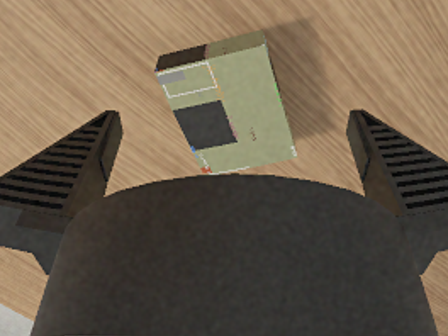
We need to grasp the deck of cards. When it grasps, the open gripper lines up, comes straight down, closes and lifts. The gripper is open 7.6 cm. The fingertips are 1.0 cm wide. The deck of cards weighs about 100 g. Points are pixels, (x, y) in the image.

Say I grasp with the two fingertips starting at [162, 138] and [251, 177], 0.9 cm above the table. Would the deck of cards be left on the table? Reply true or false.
true
